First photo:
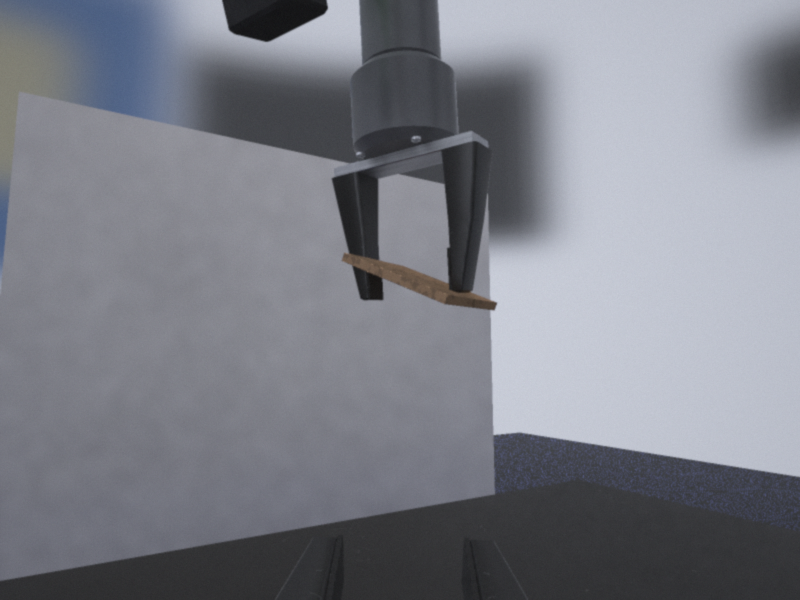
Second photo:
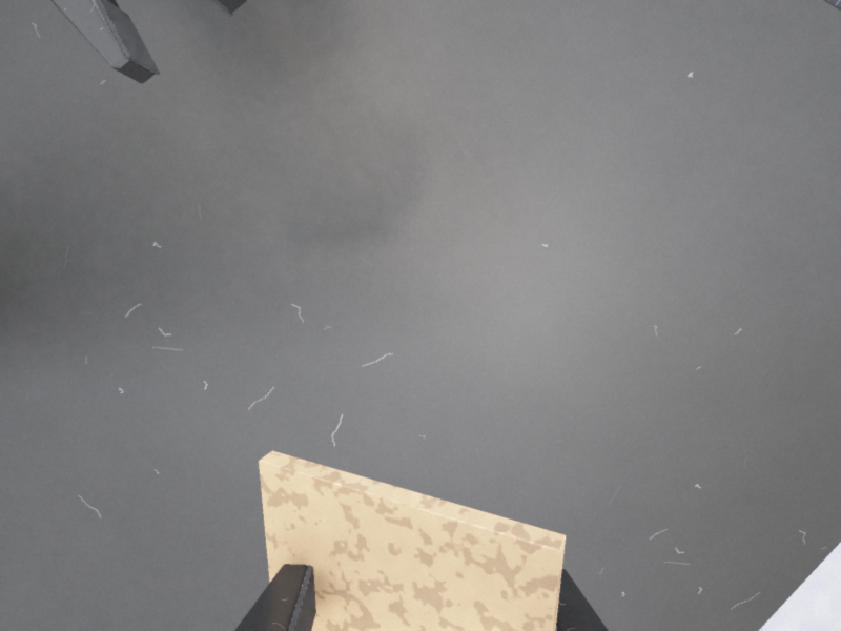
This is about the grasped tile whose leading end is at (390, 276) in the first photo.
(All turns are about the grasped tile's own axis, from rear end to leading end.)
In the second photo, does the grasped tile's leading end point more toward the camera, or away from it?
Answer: toward

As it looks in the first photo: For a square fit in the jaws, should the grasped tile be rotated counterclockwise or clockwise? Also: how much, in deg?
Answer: counterclockwise, 24 degrees

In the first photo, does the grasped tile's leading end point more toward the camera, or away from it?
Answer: toward

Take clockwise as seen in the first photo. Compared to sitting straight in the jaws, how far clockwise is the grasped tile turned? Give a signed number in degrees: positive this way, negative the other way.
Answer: 24

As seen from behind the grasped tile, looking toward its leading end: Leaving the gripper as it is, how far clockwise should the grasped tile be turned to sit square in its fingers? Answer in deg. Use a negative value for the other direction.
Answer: 24

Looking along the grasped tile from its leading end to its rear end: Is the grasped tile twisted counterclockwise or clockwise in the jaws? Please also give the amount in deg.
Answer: clockwise, 24 degrees
